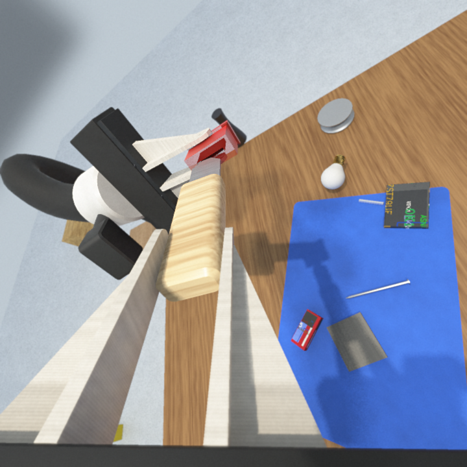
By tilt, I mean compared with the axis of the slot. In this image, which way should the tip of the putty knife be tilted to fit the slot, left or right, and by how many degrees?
Right, 3 degrees
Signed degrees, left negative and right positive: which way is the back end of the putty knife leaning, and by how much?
+3°
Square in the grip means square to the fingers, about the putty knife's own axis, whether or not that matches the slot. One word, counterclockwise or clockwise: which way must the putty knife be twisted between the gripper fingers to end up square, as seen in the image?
clockwise
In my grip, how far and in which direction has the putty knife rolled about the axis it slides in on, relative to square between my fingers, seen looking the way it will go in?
18° counterclockwise
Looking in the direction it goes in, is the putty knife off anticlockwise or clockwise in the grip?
anticlockwise
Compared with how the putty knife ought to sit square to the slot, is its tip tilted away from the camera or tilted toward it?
Toward it
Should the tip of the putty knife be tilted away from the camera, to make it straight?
Yes
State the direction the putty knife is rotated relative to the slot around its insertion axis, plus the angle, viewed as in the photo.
clockwise, 11°
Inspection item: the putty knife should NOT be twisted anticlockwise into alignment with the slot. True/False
False
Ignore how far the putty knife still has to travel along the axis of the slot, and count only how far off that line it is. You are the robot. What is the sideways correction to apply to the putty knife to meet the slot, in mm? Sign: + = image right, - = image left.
+2 mm
